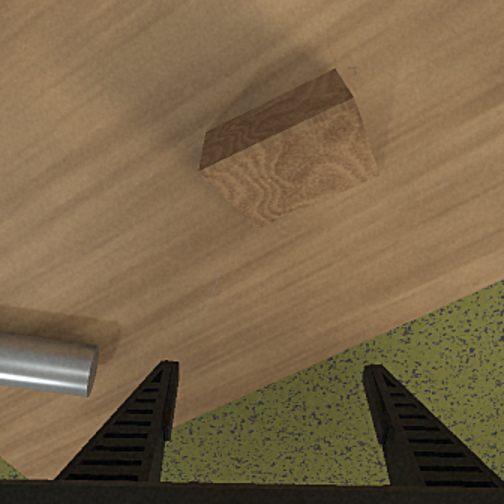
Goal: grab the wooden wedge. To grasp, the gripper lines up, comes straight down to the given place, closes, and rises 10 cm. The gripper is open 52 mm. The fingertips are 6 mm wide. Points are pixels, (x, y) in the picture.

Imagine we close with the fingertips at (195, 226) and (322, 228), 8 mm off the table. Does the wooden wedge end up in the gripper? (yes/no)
no
